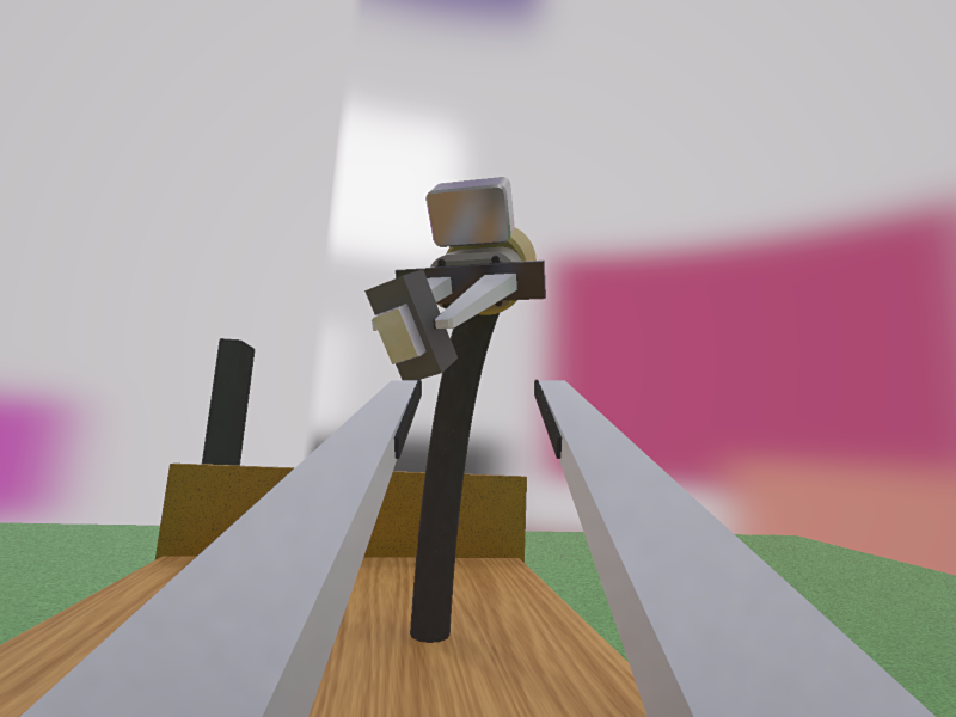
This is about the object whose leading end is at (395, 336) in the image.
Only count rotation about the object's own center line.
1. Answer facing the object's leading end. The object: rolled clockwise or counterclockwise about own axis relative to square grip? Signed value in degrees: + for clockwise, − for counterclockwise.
-17

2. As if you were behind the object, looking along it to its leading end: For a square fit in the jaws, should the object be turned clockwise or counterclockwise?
Counterclockwise
